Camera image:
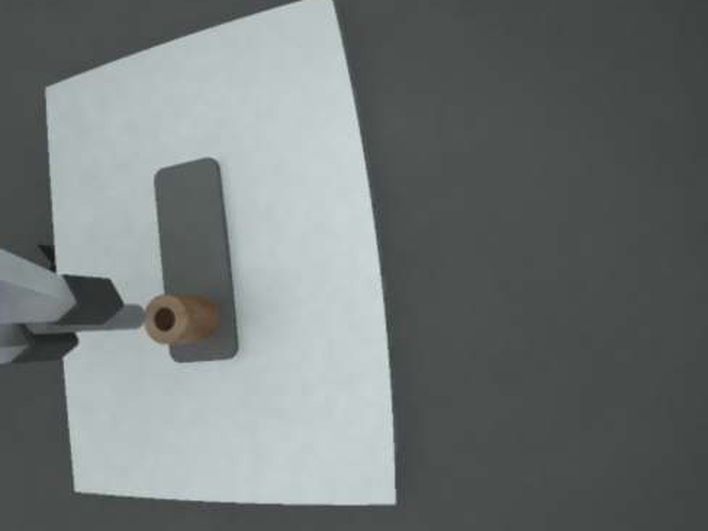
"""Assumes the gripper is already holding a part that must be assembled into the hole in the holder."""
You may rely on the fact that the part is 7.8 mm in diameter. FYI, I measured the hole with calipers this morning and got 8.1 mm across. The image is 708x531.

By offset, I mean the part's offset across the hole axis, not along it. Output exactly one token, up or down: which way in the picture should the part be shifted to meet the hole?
down
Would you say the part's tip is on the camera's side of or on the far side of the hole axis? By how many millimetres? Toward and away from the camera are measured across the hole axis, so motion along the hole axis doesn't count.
far side, 0.2 mm
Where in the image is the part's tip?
[134, 316]
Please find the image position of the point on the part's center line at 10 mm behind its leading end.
[115, 316]
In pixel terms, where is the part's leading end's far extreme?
[123, 316]
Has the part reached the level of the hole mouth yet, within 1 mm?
no
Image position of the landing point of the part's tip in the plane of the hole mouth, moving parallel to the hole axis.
[163, 316]
